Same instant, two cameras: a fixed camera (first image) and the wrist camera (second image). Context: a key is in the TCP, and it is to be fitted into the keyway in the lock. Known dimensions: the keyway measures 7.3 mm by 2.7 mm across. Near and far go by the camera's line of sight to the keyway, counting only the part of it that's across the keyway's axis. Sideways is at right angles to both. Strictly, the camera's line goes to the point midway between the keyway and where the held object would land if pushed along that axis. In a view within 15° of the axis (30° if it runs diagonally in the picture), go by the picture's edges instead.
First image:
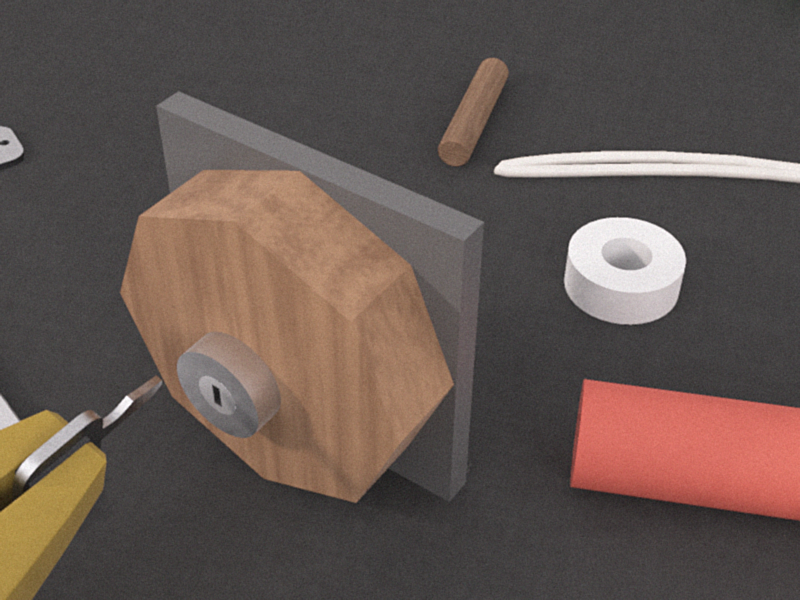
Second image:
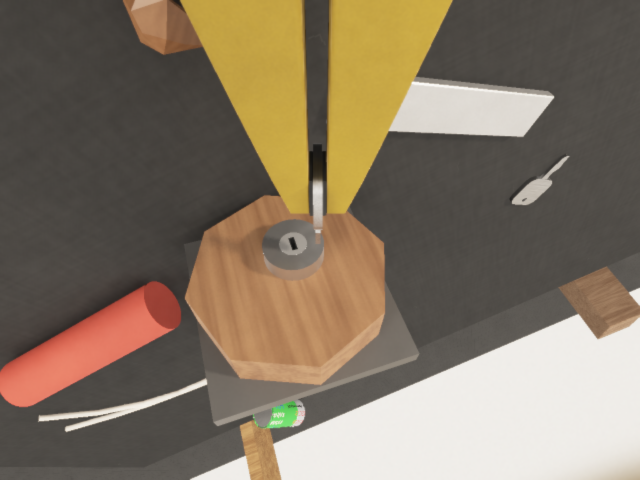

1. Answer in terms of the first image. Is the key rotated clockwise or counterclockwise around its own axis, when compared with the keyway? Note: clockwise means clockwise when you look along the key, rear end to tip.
clockwise
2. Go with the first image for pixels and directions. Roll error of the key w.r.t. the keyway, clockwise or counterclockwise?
clockwise
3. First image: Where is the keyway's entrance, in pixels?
(217,395)
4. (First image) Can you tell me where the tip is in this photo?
(158,380)
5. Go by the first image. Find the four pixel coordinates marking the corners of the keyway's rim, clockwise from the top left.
(211,384), (219,388), (222,406), (214,402)
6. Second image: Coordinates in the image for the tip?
(318,241)
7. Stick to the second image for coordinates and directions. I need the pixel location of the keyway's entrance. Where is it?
(293,243)
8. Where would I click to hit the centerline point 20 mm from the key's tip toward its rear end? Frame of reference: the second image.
(317,212)
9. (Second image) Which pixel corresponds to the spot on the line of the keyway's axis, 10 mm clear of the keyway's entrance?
(291,230)
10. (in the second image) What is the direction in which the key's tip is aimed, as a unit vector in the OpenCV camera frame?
[0.00, 0.58, 0.82]
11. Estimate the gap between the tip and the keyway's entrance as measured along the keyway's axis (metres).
0.0109
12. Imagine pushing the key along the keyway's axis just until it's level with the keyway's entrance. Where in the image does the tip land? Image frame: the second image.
(318,255)
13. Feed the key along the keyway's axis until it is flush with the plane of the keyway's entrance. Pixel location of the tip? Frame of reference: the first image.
(187,355)
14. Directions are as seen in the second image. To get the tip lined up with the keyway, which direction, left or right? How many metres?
0.0111 m left
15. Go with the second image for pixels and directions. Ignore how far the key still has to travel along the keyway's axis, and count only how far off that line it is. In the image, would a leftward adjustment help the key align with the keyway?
Yes
